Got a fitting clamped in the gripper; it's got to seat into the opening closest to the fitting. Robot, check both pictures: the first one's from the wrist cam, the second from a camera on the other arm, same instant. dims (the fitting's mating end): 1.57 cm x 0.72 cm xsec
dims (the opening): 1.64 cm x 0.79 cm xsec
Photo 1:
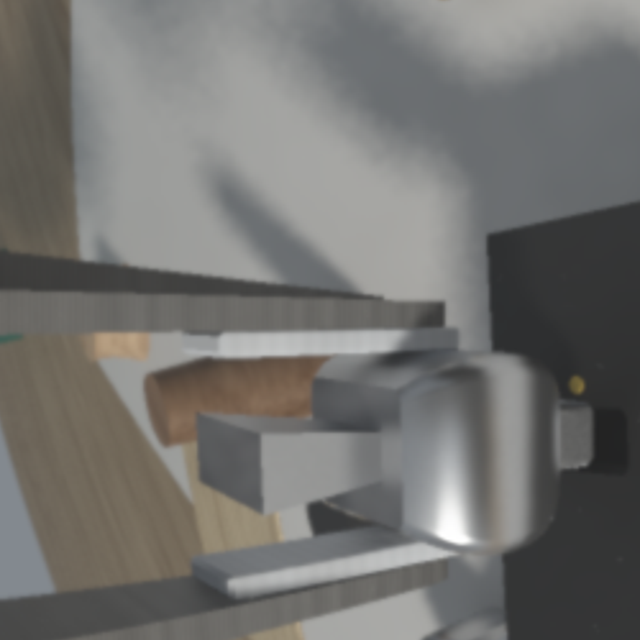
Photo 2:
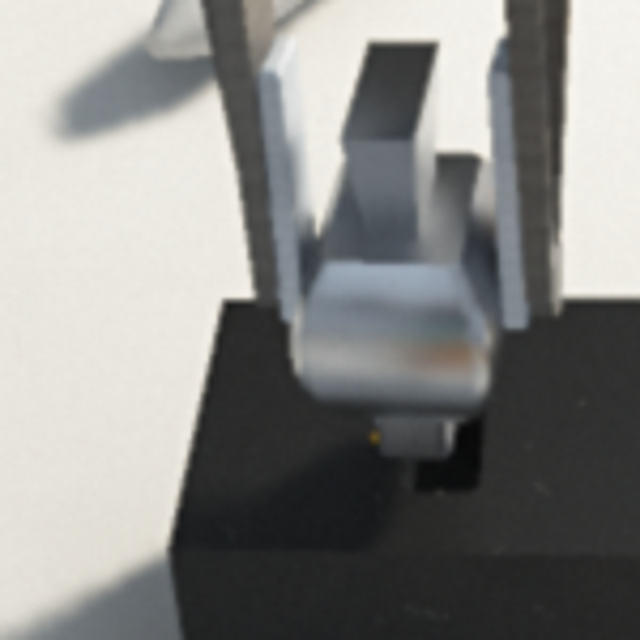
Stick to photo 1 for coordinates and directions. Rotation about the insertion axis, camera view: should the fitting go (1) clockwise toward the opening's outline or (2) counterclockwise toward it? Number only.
2
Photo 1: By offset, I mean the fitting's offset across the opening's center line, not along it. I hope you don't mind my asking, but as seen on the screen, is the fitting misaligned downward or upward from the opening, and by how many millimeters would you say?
Upward, 1.9 mm
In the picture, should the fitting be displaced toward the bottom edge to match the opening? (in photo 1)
Yes
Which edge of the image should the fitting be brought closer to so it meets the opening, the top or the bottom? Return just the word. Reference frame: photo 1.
bottom
